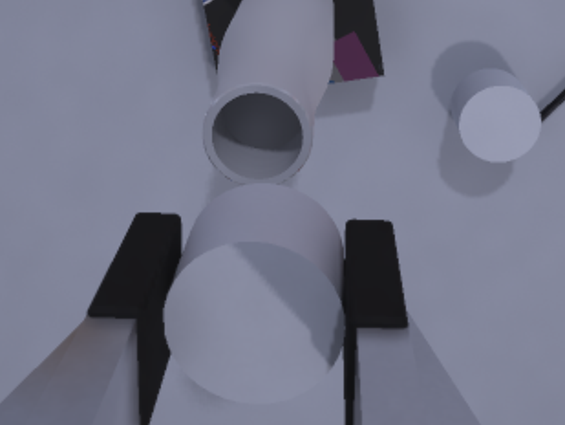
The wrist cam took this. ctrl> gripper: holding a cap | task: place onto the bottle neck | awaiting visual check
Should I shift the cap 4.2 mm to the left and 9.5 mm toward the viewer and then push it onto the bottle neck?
Yes. It's already straight, so go ahead.

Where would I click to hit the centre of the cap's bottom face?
(265, 255)

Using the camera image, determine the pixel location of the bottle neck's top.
(257, 136)

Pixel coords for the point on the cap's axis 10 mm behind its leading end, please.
(258, 297)

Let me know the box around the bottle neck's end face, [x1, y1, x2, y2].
[201, 83, 313, 188]

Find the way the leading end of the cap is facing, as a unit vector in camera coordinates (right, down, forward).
[0.05, -0.24, 0.97]

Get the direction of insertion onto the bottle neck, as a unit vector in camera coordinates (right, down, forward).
[0.05, -0.24, 0.97]

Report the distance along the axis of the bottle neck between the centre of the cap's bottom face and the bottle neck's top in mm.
16.0 mm

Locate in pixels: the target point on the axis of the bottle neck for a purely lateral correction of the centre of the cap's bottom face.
(246, 181)

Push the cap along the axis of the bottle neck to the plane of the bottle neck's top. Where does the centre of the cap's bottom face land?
(273, 201)
